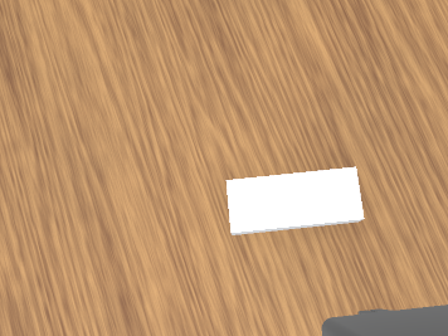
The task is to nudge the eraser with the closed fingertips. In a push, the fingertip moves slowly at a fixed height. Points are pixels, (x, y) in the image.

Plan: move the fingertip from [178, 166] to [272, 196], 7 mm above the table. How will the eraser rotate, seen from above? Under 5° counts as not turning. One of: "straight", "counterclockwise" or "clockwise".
straight
